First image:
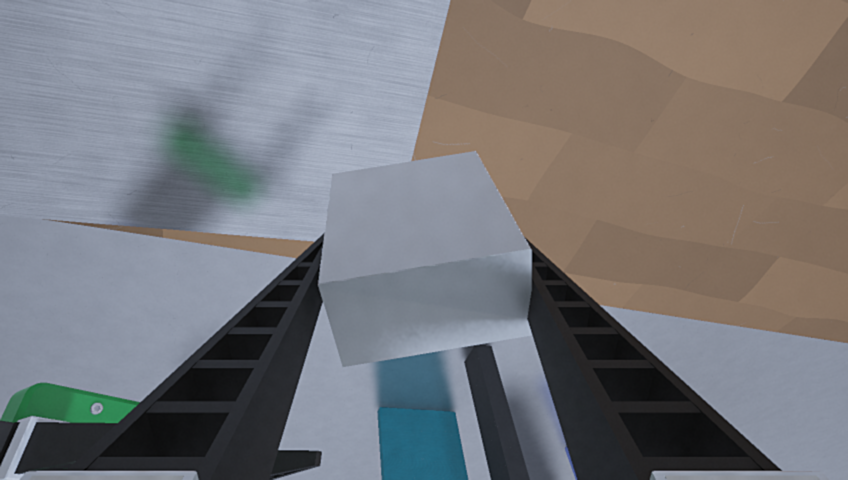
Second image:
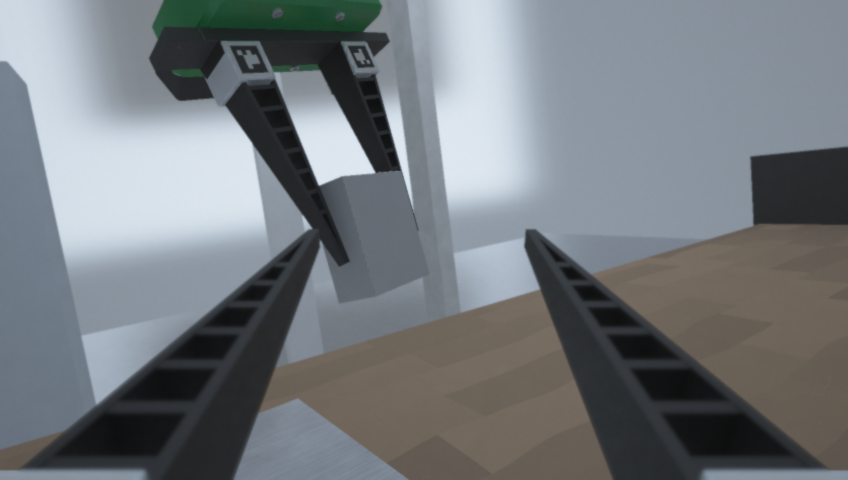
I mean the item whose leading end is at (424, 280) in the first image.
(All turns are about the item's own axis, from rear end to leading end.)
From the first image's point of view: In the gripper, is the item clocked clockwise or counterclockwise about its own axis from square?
counterclockwise
